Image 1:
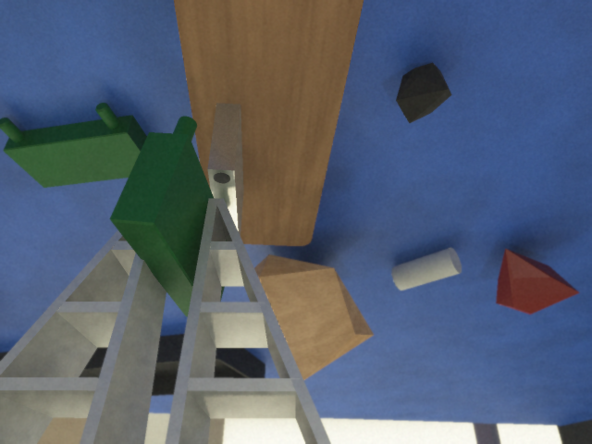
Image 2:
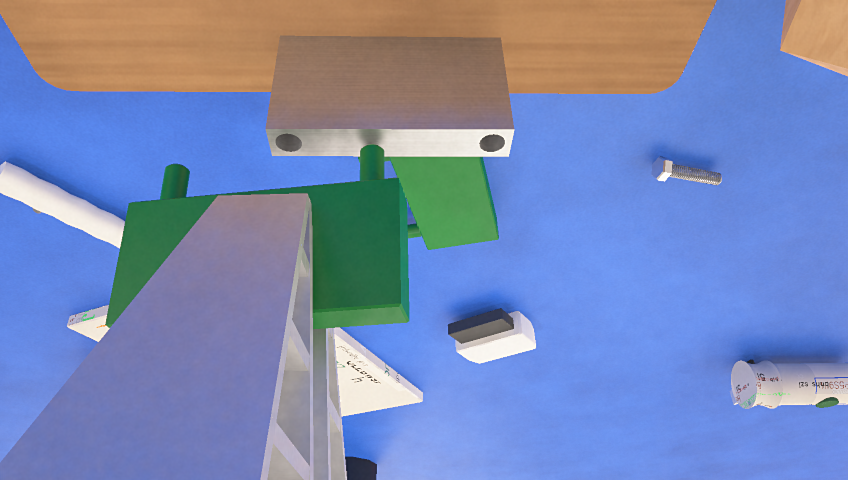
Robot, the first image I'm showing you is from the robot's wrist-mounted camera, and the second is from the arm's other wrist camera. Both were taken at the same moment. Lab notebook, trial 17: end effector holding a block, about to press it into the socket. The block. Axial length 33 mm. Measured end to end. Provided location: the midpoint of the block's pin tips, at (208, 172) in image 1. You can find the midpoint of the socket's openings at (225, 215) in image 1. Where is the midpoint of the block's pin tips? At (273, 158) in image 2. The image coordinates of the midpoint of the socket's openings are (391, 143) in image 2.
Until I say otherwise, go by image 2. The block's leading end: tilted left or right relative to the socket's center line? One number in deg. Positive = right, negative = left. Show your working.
Leading end at (273, 158)
10 mm back along its center line: (269, 204)
If it were straight, that would be at (267, 200)
The difference has a component of 1.6 px right
At about 5.62 px/mm, that's 1.6 / 5.62 = 0.3 mm
Its back end leans asin(0.3 / 10) = 2° that way, so its leading end points left
=> -2
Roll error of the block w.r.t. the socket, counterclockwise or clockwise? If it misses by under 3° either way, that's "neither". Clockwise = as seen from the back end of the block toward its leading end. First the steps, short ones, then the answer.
Across its leading end, its midline runs from (167, 169) to (383, 147)
Matched to the socket, that would run from (159, 159) to (385, 158)
So it's rolled about 9° counterclockwise
=> counterclockwise
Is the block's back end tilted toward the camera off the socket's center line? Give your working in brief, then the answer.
If it were straight, the block would be seen about 49° from end-on
It's seen about 58° from end-on
Its back end leans 58 - 49 = 9° away from the camera, so its leading end points toward the camera
=> no
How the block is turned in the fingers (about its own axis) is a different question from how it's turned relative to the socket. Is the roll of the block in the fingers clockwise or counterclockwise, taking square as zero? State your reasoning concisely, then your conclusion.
Across its leading end, its midline runs from (167, 169) to (383, 147)
Square in the fingers, that would run from (162, 164) to (385, 153)
So it's rolled about 5° counterclockwise
=> counterclockwise
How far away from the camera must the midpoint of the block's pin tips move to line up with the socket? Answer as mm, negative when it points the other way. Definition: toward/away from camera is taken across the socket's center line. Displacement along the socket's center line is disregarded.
-6.4
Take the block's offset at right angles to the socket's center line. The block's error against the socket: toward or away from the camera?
Away
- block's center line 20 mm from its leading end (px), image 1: (188, 233)
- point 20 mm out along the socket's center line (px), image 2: (390, 229)
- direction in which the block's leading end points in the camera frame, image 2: [-0.03, -0.90, 0.43]
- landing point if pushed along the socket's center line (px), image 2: (274, 155)
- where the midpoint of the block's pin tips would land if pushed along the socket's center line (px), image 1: (208, 170)
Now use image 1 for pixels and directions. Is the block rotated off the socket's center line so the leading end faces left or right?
right
